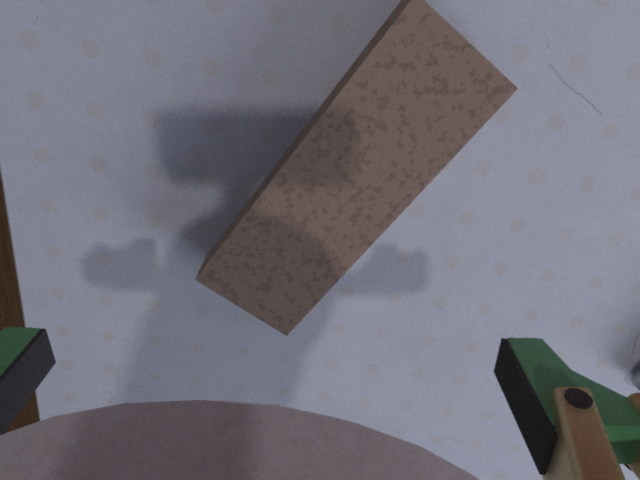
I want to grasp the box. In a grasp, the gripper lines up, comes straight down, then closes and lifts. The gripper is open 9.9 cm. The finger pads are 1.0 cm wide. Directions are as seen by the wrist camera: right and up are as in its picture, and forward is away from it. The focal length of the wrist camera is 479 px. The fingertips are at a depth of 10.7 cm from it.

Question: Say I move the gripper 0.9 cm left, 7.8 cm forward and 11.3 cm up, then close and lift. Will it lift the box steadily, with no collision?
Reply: No.
